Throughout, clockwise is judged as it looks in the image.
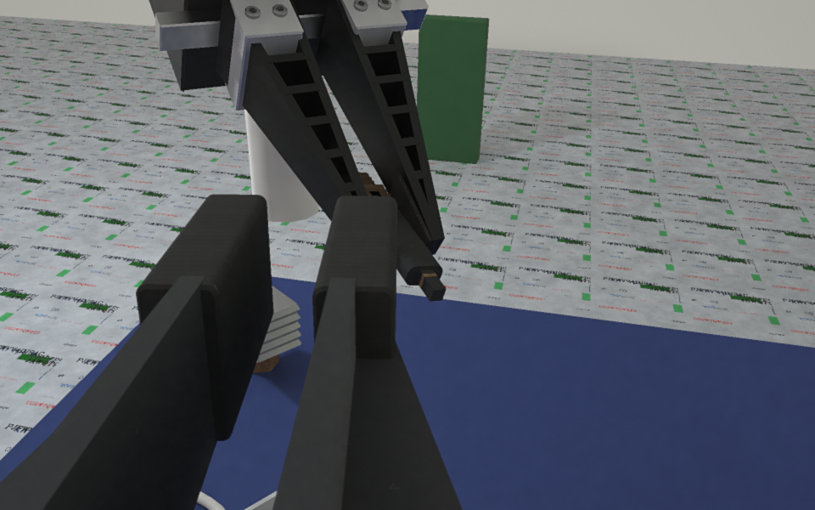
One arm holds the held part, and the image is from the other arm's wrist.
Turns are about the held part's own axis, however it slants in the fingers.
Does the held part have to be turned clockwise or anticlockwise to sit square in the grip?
Anticlockwise
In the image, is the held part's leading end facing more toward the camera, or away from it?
Toward
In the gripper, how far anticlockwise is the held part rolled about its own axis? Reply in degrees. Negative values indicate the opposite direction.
-9.8
